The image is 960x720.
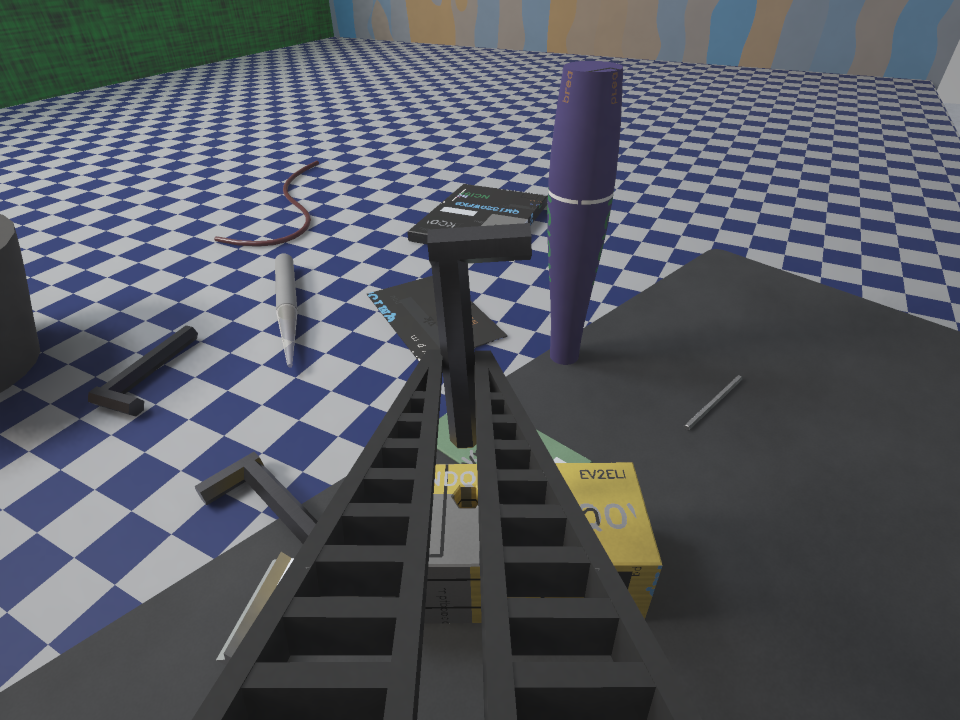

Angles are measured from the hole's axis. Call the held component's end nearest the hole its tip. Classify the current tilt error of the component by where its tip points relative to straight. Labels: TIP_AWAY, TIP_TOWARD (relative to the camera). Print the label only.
TIP_TOWARD
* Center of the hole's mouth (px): x=467, y=496
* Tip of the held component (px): x=465, y=441
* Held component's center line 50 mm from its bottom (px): x=451, y=286
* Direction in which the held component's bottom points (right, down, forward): [0.06, 0.89, 0.45]
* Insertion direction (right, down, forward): [0.01, 0.79, 0.61]
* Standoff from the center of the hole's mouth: 26.7 mm
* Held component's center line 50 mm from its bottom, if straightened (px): x=460, y=302
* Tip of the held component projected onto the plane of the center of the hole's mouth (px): x=467, y=497
